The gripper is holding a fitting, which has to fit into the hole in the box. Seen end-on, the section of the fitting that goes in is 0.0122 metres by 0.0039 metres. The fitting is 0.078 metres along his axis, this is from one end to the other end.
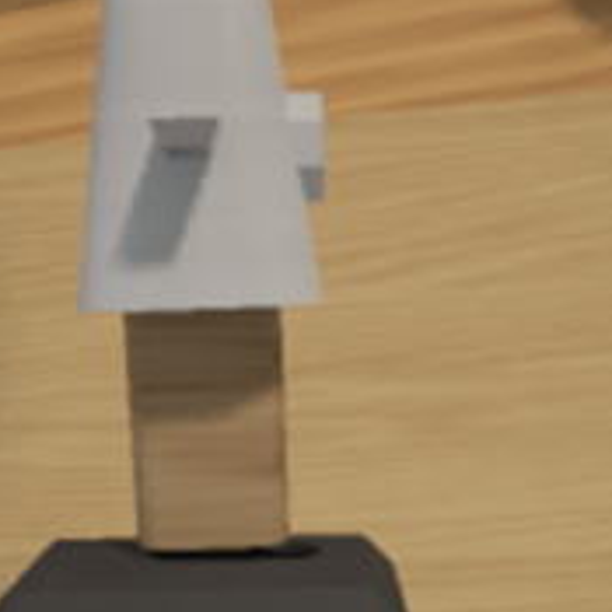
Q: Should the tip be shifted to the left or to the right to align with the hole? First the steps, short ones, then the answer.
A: Tip at x=213, y=542, hole at x=235, y=551
Gap along the axis ≈ 1.0 mm
Pushed straight in, it lands at x=214, y=554
Its miss has a component of 20.7 px to the left
Scale that way ≈ 12.37 px/mm
Offset = 20.7 / 12.37 = 1.7 mm
Answer: Right
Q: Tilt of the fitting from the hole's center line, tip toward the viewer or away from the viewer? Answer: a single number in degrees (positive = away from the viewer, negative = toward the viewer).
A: -1
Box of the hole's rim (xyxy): [154, 543, 315, 560]
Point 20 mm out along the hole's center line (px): x=226, y=299
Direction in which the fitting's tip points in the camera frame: [0.04, 0.97, 0.23]
